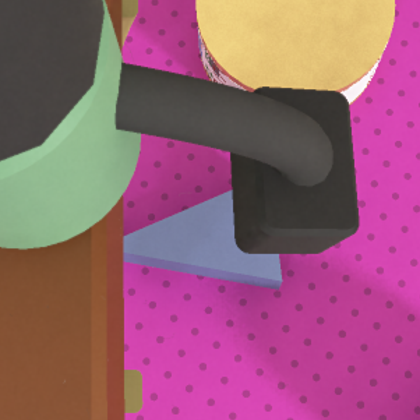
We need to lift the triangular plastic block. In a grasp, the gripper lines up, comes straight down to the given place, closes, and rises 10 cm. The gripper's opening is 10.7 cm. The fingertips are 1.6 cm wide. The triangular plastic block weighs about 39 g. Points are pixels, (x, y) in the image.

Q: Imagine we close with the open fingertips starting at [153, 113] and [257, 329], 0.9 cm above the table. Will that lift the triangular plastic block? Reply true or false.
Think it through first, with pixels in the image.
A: Way in: clear.
The fingers overlap it by 1.6 cm from their tips.
Width at the pads: 3.4 cm
Once gripped, the pads press on it about 15° from head-on.
Weight: about 39 g
Center of mass: [216, 239], 0.2 cm horizontally from the middle of where it's gripped
The pads can hold that.
Answer: true
